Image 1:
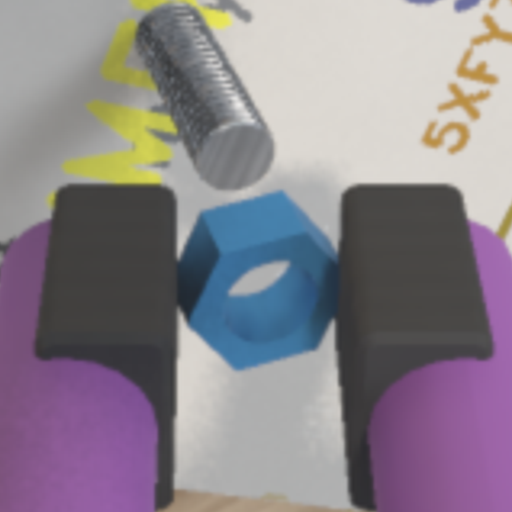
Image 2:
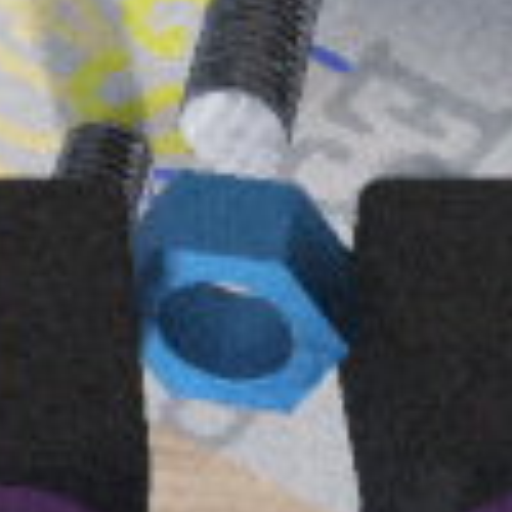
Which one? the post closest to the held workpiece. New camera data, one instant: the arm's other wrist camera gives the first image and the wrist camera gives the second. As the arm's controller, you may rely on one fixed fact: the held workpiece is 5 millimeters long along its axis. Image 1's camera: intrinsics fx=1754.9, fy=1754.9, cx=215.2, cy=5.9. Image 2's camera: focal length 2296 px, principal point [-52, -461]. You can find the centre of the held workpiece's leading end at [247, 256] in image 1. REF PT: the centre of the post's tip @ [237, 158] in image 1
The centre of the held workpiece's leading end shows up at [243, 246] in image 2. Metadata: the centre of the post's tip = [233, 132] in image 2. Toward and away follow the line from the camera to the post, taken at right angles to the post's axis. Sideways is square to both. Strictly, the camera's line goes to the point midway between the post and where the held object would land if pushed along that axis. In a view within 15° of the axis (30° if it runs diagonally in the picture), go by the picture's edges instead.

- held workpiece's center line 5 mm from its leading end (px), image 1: [270, 302]
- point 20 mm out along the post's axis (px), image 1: [331, 334]
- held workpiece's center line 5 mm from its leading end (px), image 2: [224, 330]
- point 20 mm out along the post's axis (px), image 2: [154, 462]
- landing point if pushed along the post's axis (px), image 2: [272, 113]
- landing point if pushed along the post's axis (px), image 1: [211, 183]
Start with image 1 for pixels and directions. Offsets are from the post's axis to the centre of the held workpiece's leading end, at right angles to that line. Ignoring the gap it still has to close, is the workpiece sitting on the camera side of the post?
No
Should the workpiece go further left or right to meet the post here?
right
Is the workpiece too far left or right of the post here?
left
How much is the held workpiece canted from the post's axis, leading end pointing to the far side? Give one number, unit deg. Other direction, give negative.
0
